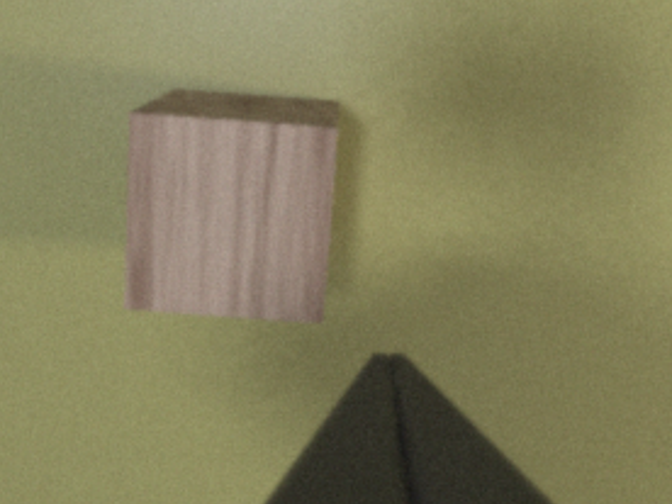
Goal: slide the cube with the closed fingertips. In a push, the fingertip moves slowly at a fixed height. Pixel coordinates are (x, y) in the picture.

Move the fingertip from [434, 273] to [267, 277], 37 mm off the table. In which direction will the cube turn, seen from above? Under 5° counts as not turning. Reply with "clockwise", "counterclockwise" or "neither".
clockwise
